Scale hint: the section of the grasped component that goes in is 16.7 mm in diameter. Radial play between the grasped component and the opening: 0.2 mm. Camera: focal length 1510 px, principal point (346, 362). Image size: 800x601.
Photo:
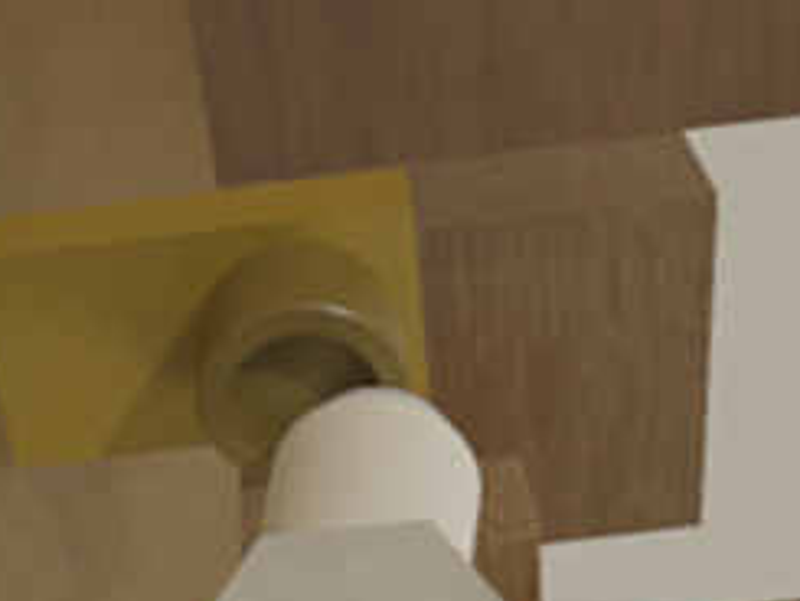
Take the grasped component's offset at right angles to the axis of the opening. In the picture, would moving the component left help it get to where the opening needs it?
Yes
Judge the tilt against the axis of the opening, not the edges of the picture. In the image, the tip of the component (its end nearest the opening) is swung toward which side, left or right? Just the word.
right
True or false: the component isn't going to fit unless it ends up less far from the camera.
True
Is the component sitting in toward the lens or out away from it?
out
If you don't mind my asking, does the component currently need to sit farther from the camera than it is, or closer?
closer
